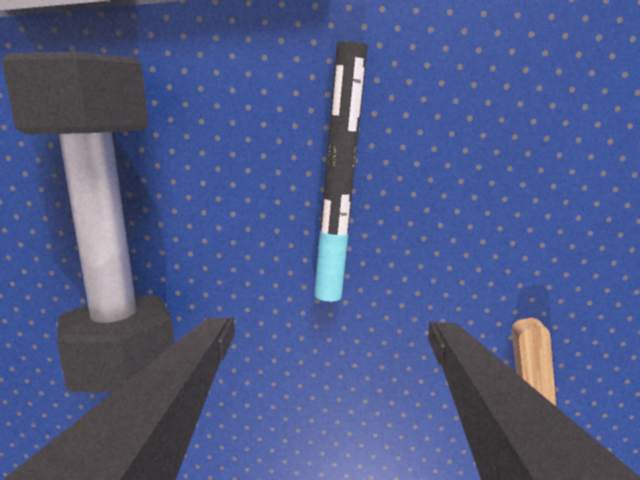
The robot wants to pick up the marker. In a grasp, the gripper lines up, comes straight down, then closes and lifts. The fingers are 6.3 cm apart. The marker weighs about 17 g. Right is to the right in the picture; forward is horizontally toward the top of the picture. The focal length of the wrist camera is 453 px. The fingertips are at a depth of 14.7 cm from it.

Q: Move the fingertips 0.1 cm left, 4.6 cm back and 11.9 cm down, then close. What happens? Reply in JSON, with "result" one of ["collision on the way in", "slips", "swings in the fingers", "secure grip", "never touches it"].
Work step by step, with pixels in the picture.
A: Open fingertips: (278, 305) and (382, 307)
Their height above the table: 0.7 cm
Way in: clear.
Between the pads: nothing. They close 0.4 cm to the side of it.
Answer: {"result": "never touches it"}

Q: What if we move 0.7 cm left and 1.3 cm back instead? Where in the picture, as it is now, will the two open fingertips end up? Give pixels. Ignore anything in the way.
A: (215, 361) and (404, 365)

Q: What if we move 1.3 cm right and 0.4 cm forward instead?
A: (275, 315) and (471, 319)

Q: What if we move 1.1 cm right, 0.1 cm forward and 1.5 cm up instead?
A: (262, 346) and (478, 351)

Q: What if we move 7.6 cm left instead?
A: (6, 322) and (194, 326)

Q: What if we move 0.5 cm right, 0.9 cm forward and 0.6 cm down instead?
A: (252, 293) and (442, 297)

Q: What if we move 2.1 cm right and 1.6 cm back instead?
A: (299, 369) and (489, 373)

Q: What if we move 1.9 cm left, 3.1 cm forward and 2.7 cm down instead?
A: (193, 214) and (365, 217)
